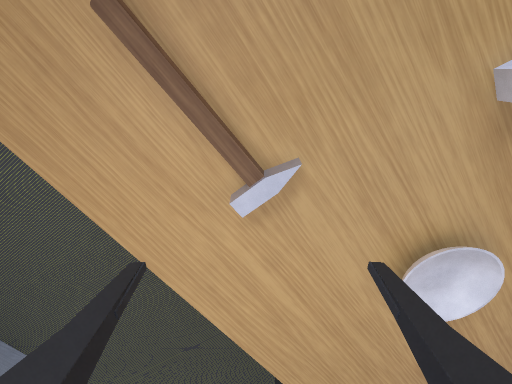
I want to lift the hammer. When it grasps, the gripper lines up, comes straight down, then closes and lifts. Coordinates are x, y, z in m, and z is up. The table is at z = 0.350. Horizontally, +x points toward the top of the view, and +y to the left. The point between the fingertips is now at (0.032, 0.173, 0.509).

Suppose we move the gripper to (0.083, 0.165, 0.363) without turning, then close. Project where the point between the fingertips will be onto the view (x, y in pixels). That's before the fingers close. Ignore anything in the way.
(265, 109)

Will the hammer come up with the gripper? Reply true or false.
false

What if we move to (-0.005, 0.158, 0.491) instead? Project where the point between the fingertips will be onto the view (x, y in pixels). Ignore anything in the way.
(281, 292)

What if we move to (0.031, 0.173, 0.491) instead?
(256, 243)
